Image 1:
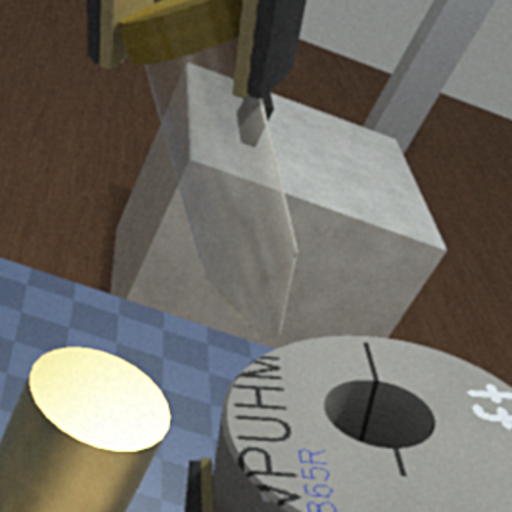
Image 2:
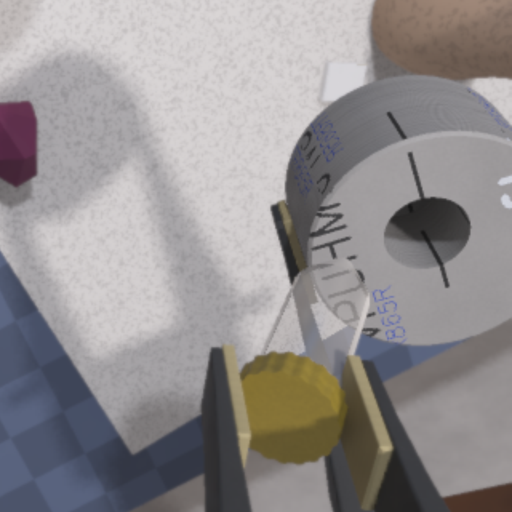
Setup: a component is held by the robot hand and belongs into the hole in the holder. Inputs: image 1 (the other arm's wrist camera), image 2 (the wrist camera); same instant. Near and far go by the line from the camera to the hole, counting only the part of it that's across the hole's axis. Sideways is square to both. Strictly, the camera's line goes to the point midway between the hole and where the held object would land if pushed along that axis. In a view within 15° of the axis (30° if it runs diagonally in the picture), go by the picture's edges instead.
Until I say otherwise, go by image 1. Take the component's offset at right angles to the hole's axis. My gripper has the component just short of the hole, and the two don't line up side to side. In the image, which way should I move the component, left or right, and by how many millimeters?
Right, 22 mm
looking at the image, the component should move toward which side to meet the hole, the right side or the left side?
the right side
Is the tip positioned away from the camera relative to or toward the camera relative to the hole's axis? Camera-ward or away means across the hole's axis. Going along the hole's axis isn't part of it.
away
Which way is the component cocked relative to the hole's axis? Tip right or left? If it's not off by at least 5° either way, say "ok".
right
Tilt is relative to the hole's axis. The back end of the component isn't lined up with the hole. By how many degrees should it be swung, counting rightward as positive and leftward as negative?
+21°
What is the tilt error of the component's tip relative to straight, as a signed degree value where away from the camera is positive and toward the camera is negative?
-4°
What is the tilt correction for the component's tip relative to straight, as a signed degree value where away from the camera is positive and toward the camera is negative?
+4°
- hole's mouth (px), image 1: (379, 412)
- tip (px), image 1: (269, 335)
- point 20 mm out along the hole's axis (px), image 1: (402, 322)
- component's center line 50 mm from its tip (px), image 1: (199, 67)
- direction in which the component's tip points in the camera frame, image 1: [0.31, 0.86, 0.40]
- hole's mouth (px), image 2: (426, 233)
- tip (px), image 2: (342, 265)
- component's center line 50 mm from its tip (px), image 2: (294, 386)
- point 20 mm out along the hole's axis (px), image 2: (452, 278)
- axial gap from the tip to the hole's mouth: 12 mm
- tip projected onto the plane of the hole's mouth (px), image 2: (332, 240)
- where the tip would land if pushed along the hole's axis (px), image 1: (261, 385)
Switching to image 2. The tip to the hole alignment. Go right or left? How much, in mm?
right, 20 mm
